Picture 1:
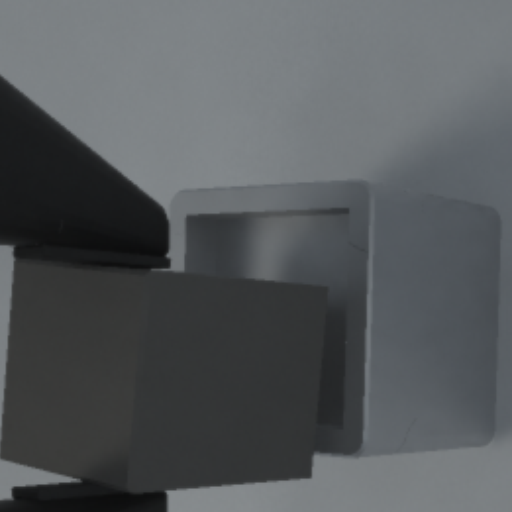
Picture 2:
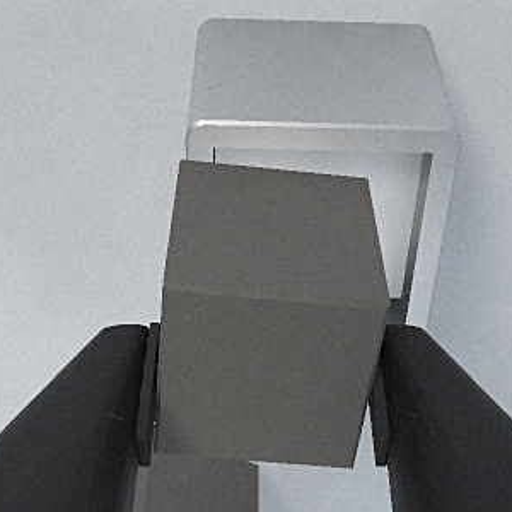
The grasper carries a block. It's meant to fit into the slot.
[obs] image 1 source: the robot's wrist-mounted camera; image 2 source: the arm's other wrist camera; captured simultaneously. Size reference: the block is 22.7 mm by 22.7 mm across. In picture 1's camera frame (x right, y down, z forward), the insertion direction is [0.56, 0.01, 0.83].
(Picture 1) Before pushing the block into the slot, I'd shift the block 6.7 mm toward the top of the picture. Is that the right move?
Not yet. Swing the block's back end 4° to the near side, pivoting on its leading end. Roll it 5° counterclockwise, as seen from its back end. Then make that move, and guide it straight in.
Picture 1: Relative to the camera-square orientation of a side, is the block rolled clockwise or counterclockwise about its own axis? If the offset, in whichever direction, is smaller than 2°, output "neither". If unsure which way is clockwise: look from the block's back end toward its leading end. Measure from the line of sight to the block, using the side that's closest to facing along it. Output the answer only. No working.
Clockwise
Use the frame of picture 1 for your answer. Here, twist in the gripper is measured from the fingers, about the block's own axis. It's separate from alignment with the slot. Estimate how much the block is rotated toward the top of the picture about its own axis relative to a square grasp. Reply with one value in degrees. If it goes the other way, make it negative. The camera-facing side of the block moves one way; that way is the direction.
-6
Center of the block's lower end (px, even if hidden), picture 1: x=253, y=371
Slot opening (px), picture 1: x=261, y=317
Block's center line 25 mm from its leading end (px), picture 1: x=90, y=370
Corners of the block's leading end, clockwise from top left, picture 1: x=200, y=277, x=327, y=290, x=311, y=473, x=186, y=445
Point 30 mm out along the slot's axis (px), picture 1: x=75, y=307
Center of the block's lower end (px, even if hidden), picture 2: x=264, y=248
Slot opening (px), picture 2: x=316, y=242
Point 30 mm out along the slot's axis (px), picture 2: x=327, y=403
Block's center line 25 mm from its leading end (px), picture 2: x=264, y=368
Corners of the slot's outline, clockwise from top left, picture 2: x=213, y=147, x=433, y=153, x=405, y=324, x=214, y=320
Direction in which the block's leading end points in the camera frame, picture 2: [0.00, -0.63, 0.78]
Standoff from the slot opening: 1.3 mm
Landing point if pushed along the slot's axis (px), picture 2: x=264, y=242
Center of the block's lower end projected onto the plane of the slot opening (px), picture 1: x=260, y=371
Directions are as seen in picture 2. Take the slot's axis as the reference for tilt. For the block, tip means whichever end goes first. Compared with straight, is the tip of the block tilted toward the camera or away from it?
The tip is tilted 4° away from the camera.
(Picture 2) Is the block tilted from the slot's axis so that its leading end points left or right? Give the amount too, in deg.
0°
